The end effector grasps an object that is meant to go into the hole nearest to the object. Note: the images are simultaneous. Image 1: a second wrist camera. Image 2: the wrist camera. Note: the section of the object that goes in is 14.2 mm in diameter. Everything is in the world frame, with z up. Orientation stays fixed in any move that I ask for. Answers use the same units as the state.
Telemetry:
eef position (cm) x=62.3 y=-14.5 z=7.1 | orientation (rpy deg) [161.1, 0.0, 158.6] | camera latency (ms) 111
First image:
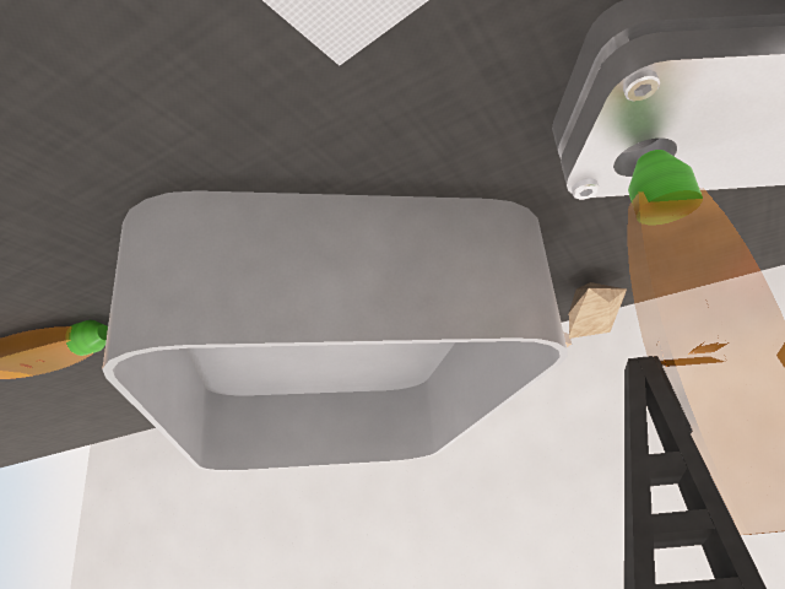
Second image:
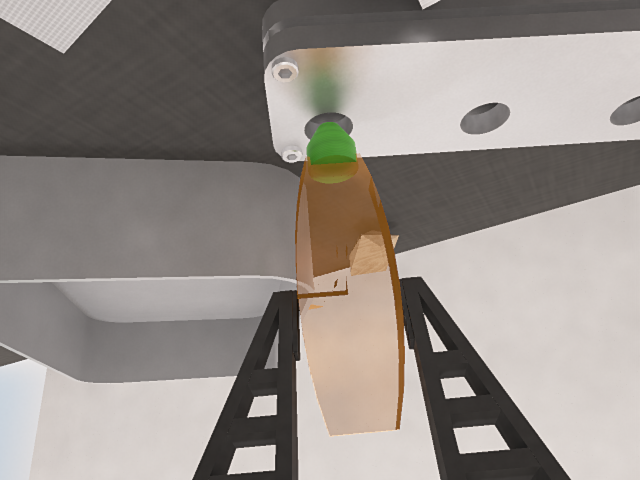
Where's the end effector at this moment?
x=62.3 y=-14.5 z=7.1
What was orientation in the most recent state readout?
[161.1, 0.0, 158.6]
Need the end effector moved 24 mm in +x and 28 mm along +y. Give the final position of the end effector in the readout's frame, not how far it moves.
x=64.7 y=-11.7 z=7.1
